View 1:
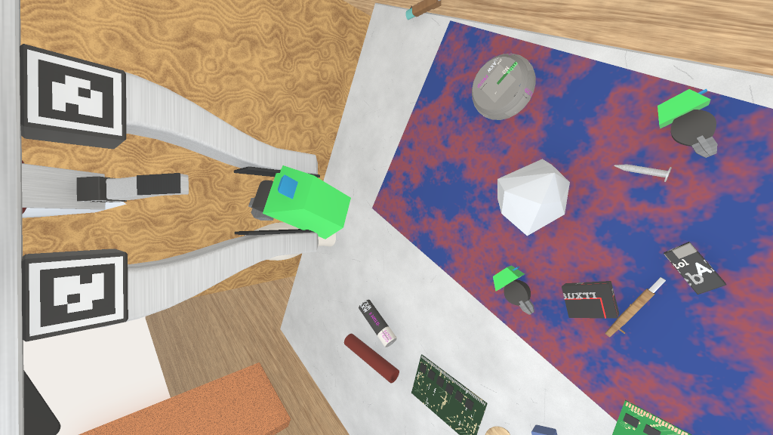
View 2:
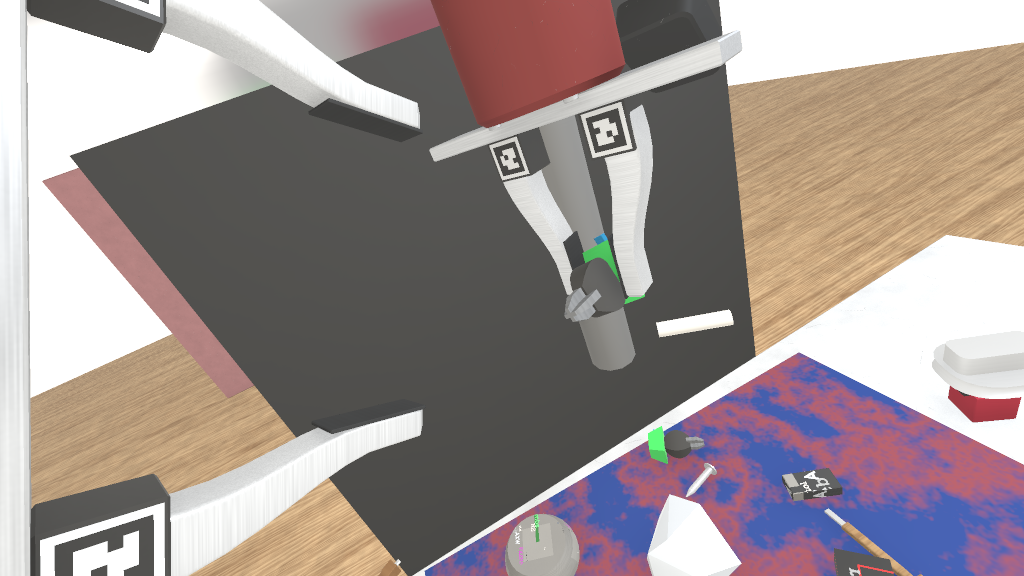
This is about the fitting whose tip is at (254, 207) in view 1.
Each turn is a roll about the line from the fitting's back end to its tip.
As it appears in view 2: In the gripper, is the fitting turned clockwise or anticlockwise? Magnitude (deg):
20.7° anticlockwise
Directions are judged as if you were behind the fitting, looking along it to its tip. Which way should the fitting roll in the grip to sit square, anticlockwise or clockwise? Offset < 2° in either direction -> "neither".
Anticlockwise
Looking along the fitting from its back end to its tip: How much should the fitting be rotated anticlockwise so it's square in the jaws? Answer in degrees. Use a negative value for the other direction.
20.7
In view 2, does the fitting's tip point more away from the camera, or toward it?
Toward
